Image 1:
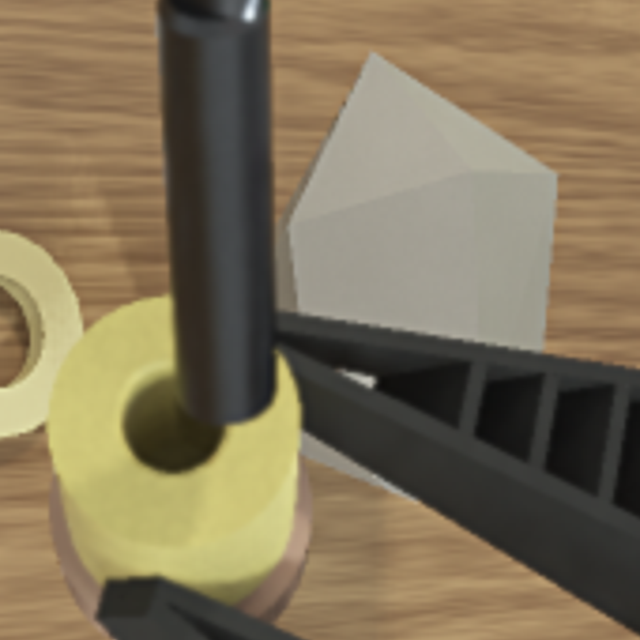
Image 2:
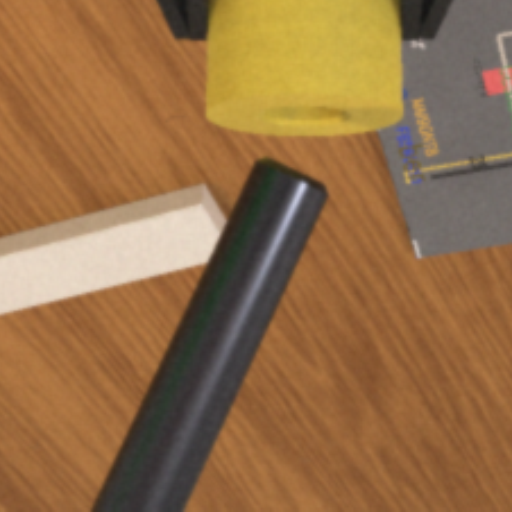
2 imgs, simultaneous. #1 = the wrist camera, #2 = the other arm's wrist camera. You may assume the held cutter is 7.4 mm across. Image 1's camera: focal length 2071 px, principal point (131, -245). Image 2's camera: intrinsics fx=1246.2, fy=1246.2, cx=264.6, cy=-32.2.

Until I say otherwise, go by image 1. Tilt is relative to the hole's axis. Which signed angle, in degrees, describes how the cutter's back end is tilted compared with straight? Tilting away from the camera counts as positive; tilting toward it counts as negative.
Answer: +26.6°
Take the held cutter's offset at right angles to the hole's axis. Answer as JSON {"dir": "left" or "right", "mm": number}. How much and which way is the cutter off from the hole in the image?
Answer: {"dir": "right", "mm": 4.0}
